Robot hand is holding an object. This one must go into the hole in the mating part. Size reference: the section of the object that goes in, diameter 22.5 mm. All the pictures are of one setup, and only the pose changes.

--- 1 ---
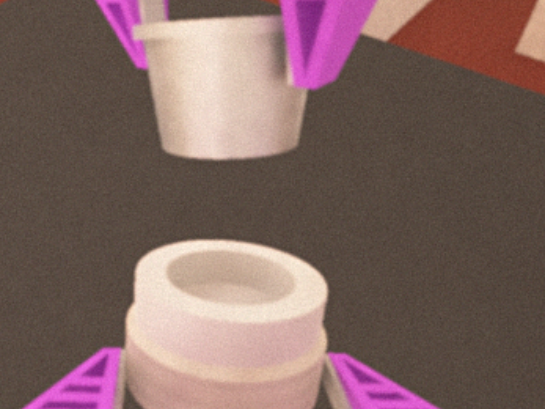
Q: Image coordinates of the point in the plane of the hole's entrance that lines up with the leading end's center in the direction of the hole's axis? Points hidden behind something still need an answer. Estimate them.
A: (216, 280)
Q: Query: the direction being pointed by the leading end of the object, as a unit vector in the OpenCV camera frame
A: [0.05, 0.93, 0.36]

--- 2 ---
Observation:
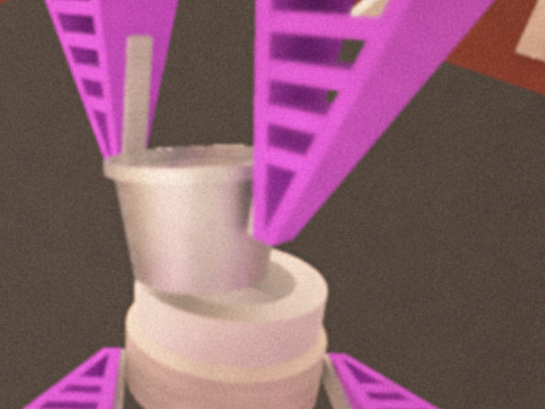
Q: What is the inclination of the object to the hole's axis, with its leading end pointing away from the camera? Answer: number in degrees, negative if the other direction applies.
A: -5.0
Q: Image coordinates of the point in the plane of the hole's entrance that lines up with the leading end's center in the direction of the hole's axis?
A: (198, 299)
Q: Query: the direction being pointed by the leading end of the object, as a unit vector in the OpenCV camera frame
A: [0.05, 0.96, 0.27]

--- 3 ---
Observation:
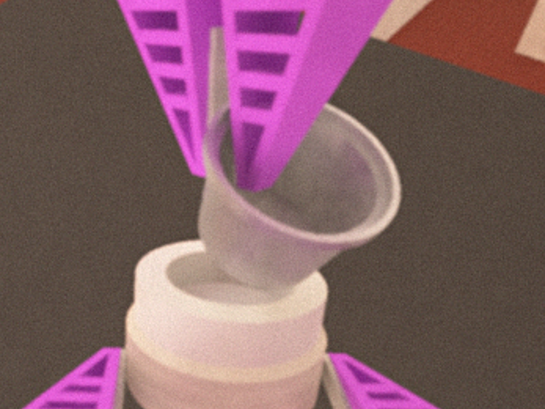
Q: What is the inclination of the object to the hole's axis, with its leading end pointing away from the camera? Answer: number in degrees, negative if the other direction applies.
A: 31.2
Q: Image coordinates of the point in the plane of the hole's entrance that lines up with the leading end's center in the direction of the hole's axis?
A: (253, 285)
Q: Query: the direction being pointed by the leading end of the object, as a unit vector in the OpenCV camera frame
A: [-0.19, 0.57, 0.80]

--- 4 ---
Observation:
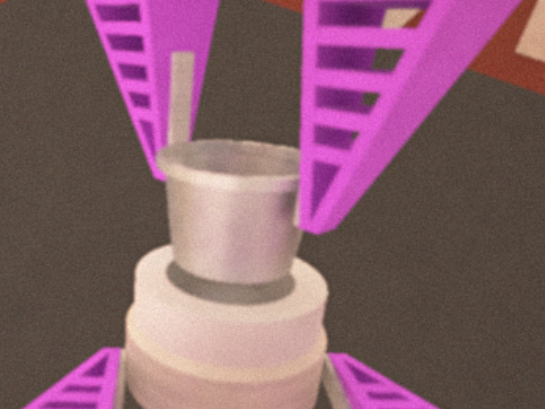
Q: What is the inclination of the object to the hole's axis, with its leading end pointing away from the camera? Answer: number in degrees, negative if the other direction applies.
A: 0.0
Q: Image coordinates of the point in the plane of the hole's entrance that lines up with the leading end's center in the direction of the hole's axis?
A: (229, 274)
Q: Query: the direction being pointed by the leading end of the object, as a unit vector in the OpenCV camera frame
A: [-0.05, 0.93, 0.36]

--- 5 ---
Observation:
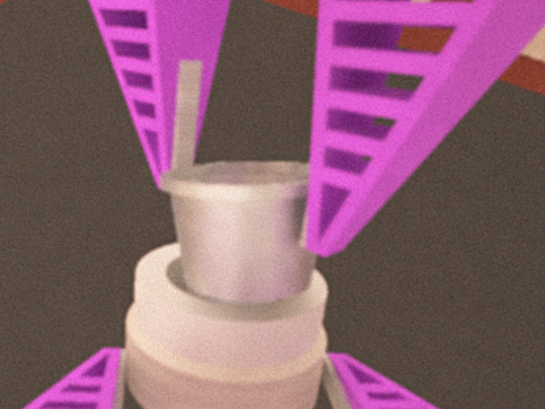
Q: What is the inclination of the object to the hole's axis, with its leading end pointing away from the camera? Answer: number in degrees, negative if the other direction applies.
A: -5.4
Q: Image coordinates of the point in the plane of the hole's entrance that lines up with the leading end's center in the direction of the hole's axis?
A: (245, 288)
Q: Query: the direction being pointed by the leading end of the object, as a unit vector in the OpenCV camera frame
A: [0.03, 0.97, 0.26]

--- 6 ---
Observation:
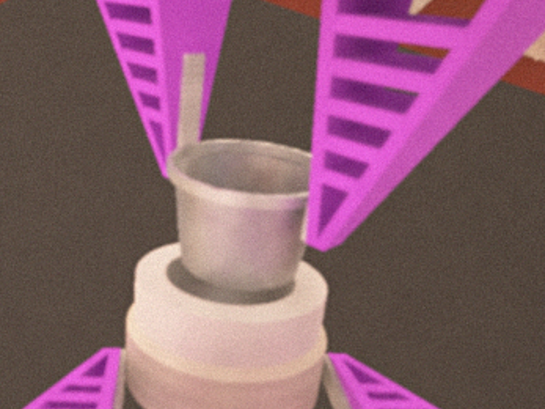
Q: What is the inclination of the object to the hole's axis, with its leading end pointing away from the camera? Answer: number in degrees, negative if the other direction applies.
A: 5.9
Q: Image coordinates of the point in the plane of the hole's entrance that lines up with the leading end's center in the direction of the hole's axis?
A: (237, 270)
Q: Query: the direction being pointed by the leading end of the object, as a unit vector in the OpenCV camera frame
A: [-0.05, 0.89, 0.46]

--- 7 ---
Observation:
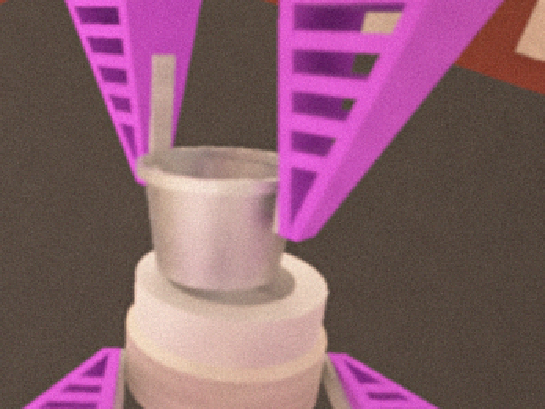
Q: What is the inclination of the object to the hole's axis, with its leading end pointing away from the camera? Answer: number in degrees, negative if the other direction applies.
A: -1.4
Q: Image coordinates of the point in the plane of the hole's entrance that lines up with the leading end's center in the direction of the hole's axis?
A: (215, 279)
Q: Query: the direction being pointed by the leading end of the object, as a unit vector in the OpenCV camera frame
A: [-0.02, 0.94, 0.33]

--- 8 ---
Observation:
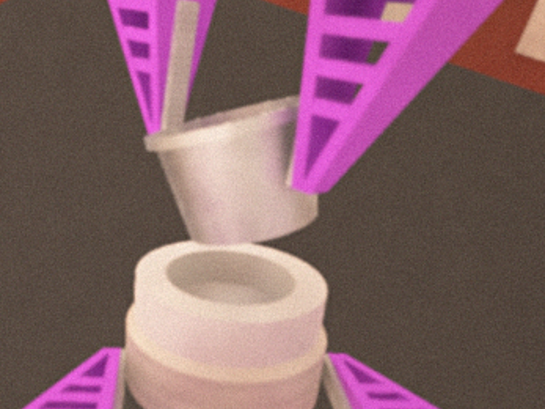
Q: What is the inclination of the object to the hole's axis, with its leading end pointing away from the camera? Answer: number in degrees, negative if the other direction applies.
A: -2.8
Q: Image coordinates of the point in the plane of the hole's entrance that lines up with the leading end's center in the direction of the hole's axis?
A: (245, 283)
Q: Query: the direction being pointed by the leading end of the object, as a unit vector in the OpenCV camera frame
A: [0.24, 0.94, 0.26]
